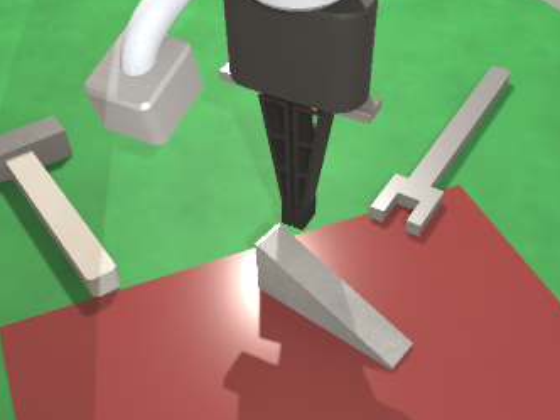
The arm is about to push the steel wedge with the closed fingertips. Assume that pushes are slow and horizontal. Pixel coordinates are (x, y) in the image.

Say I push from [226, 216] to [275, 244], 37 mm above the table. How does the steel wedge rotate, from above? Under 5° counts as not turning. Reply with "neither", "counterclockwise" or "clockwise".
neither
